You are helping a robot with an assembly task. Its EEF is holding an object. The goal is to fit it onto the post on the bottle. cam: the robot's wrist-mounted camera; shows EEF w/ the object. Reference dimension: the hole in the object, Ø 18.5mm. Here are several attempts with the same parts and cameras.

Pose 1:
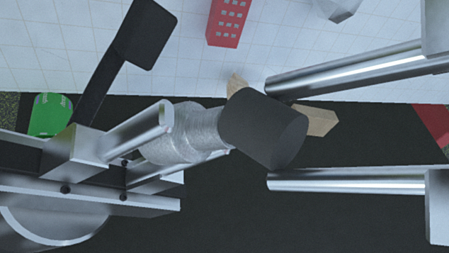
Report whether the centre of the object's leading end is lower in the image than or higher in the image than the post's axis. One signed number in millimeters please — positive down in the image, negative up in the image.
-4
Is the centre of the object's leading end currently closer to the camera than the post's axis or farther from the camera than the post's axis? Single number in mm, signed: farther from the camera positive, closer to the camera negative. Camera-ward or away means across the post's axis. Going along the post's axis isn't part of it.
-4
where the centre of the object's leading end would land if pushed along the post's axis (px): x=223, y=117

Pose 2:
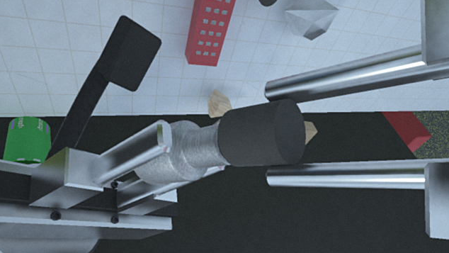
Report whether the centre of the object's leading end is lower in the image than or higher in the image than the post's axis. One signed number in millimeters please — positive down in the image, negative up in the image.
-2
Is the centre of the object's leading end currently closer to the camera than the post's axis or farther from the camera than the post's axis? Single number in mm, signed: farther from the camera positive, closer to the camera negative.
-5
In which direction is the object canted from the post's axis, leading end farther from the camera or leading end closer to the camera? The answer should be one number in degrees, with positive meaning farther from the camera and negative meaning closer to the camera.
5
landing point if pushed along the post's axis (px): x=220, y=141

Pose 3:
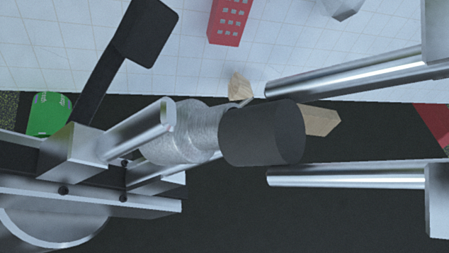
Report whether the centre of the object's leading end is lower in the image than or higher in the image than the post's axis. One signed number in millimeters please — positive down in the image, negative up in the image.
5
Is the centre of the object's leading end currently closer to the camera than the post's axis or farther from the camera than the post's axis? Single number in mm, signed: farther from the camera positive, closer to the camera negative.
-1
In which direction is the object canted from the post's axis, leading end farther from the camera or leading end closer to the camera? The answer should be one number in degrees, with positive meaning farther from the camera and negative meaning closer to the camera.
0
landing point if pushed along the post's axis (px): x=236, y=138

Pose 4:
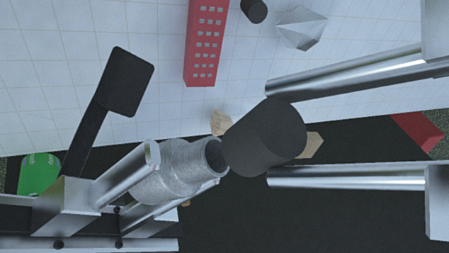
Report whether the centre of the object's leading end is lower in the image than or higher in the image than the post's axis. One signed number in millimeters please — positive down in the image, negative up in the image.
1
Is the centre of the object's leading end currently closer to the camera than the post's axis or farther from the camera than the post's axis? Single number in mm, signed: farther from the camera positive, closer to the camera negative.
3
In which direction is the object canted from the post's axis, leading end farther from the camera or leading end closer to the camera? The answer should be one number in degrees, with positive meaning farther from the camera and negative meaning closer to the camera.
19
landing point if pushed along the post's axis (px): x=222, y=157

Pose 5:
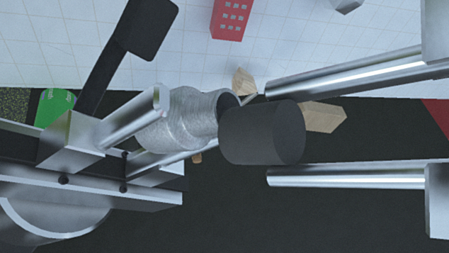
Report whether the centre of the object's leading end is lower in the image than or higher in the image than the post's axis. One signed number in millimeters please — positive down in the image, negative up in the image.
10
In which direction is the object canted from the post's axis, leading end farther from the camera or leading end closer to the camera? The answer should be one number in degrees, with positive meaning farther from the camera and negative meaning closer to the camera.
1
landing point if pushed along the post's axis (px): x=233, y=136

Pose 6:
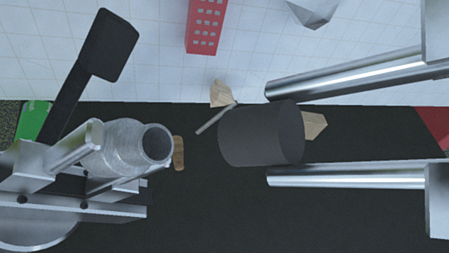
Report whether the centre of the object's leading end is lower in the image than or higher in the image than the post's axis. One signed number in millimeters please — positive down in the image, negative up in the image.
2
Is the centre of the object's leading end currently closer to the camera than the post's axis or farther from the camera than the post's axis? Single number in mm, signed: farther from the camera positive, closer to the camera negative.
11
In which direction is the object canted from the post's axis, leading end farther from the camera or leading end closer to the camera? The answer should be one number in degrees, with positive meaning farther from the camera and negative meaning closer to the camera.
-6
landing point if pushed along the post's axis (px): x=179, y=144

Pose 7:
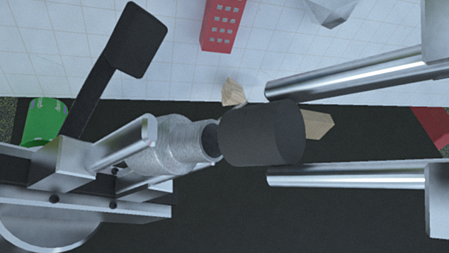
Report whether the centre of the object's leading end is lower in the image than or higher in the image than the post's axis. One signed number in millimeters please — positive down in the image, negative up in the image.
0
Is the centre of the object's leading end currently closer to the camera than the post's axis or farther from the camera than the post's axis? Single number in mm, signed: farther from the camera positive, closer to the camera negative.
0
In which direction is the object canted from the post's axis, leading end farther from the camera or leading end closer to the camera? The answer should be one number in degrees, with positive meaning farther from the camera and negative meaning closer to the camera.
0
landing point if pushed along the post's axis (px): x=214, y=140

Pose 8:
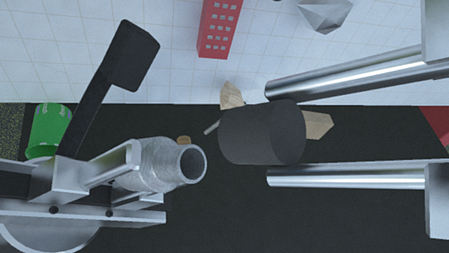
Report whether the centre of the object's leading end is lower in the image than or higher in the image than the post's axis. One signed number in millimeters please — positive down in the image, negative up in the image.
-10
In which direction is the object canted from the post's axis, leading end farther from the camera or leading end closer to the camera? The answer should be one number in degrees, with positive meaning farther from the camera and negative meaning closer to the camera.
3
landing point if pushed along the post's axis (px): x=192, y=140
